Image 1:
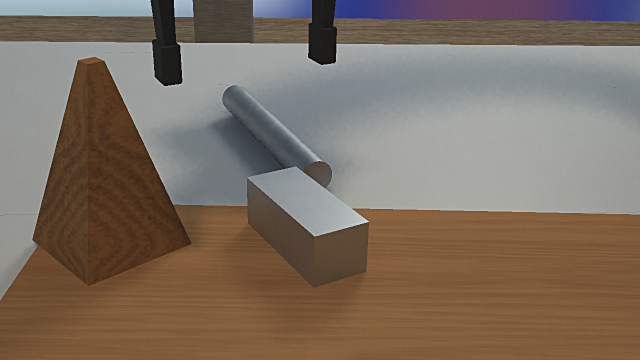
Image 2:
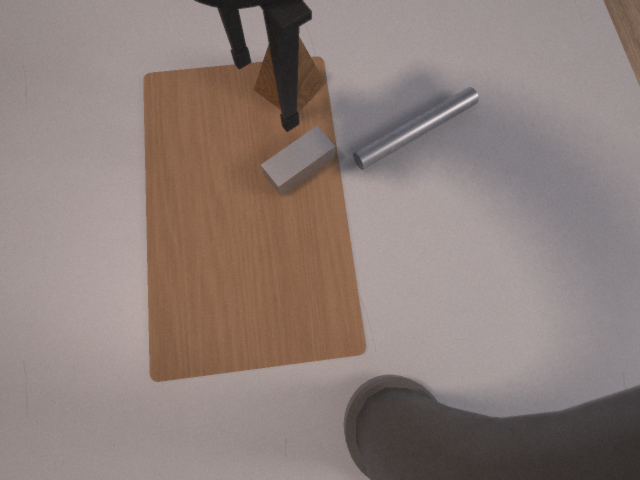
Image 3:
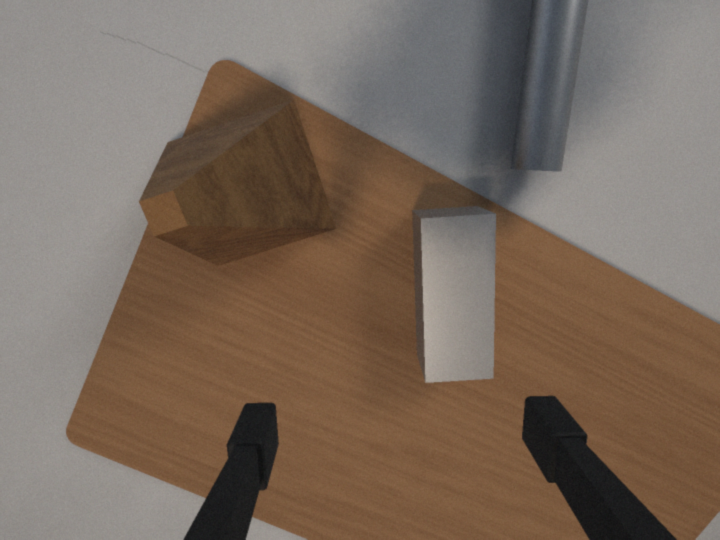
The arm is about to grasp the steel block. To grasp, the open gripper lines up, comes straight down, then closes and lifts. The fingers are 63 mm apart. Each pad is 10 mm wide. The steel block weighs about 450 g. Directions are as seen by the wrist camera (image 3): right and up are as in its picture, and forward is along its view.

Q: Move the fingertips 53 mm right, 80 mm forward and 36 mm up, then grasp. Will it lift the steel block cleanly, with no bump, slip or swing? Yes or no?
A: No

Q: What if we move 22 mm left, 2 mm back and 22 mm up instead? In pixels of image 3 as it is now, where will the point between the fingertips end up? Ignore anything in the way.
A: (313, 335)

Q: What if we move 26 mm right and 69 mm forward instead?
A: (447, 363)

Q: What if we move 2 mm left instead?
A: (392, 421)

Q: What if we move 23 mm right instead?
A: (491, 421)
